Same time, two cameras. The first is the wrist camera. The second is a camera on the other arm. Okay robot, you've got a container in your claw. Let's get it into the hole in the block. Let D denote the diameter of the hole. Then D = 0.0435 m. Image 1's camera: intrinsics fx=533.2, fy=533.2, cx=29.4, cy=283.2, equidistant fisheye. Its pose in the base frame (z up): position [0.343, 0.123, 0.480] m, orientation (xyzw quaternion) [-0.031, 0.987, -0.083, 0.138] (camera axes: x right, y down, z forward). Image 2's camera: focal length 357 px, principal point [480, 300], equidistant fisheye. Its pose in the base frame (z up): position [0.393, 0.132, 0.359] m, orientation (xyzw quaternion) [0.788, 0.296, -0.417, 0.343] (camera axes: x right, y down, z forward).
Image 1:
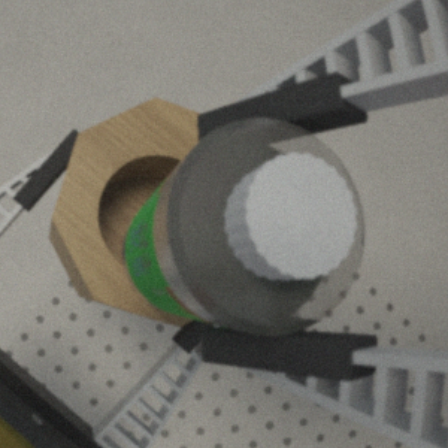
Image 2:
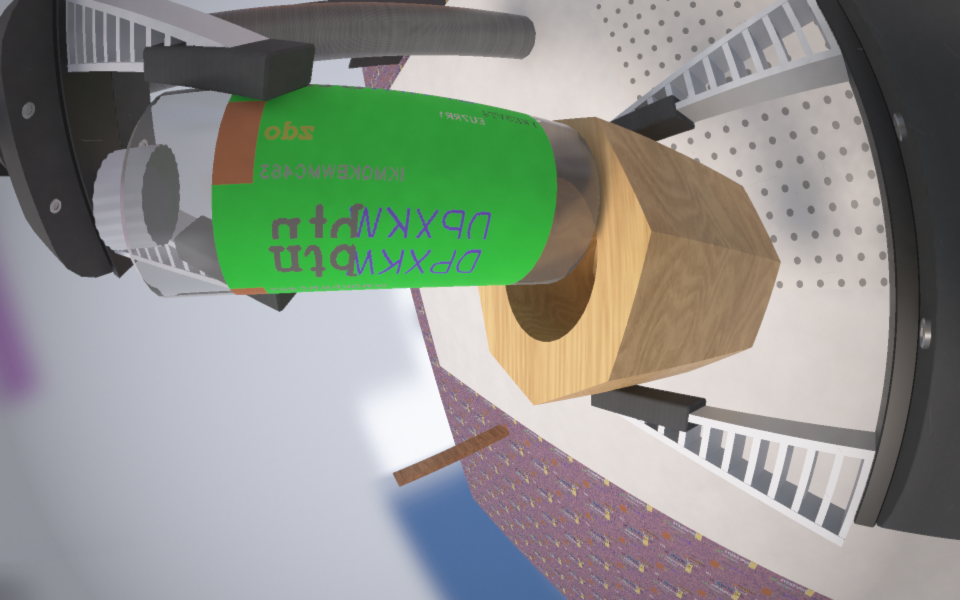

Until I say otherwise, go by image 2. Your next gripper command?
Tilt the container's back end 3° away from the viewer, pivoting on its leading end. Move the container 14.5 mm toward the bottom of the picture and 2.2 mm away from the viewer. Then slide it straight in.
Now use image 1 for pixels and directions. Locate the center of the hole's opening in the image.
[160, 216]
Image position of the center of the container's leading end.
[180, 254]
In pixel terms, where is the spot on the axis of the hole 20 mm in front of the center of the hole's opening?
[174, 207]
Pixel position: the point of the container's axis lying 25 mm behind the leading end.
[197, 248]
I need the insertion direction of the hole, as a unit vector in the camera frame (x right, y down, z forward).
[0.02, 0.01, 1.00]
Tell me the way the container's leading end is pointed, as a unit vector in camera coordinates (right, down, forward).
[0.08, 0.01, 1.00]
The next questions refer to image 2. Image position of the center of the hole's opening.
[541, 258]
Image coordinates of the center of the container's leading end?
[548, 203]
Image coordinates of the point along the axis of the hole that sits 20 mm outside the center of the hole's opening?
[470, 254]
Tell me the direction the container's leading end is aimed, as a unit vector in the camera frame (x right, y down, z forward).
[0.90, -0.04, 0.43]
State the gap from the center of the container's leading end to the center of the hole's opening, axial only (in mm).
1.2
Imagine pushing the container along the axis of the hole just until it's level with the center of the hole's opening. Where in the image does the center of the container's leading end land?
[552, 203]
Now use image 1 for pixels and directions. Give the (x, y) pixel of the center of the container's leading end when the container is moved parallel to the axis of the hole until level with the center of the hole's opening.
[179, 254]
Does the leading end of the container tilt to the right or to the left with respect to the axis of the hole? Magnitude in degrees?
3° right
